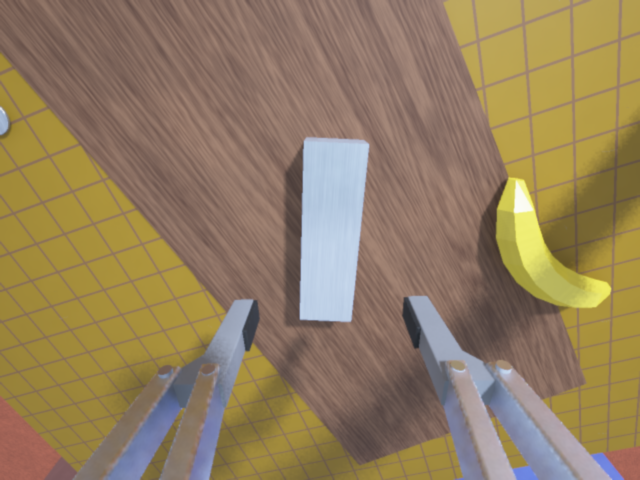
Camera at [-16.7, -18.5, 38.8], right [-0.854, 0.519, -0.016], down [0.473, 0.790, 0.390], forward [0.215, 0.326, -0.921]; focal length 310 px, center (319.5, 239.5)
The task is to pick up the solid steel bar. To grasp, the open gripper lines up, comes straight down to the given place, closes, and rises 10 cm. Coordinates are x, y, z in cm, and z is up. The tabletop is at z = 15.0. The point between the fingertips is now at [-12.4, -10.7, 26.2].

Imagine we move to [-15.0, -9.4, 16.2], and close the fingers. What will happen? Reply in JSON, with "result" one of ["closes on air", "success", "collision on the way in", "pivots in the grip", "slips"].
{"result": "collision on the way in"}

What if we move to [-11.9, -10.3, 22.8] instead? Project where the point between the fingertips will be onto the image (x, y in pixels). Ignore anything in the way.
[326, 281]

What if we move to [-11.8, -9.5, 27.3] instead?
[334, 343]
